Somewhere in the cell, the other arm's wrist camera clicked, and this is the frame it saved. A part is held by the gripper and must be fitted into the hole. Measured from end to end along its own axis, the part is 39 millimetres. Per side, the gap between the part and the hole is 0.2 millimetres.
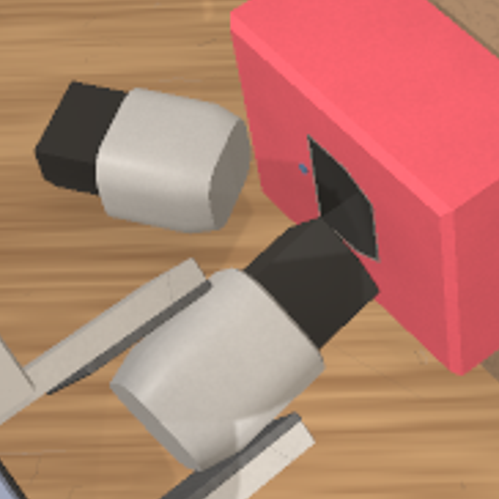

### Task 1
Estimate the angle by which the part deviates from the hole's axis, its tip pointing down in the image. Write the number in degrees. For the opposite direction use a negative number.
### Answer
-8
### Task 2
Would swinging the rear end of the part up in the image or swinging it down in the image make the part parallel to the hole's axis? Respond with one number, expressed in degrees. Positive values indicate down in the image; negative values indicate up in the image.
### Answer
-8
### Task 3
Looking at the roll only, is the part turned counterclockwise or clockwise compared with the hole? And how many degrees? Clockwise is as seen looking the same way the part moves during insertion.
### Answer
Clockwise, 38°
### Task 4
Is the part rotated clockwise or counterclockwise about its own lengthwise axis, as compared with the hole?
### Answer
Clockwise
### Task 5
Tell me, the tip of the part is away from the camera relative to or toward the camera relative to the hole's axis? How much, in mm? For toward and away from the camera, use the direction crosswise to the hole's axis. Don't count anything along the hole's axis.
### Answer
Toward, 7.0 mm
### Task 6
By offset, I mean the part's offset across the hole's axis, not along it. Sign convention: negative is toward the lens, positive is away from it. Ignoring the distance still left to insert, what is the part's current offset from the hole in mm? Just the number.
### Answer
-7.0
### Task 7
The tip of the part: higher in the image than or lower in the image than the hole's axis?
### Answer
Lower
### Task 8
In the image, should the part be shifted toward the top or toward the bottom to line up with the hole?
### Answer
Toward the top
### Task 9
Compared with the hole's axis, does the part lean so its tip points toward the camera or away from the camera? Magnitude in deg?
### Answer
Toward, 5°
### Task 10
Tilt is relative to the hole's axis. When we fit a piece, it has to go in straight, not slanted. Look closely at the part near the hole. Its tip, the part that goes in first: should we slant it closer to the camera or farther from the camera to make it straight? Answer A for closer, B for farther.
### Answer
B
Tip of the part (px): (336, 257)
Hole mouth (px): (344, 205)
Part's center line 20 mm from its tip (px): (244, 343)
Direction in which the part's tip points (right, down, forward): [0.70, -0.68, 0.23]
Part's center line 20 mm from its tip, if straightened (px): (234, 328)
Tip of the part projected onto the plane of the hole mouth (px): (378, 228)
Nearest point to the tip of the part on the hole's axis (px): (303, 233)
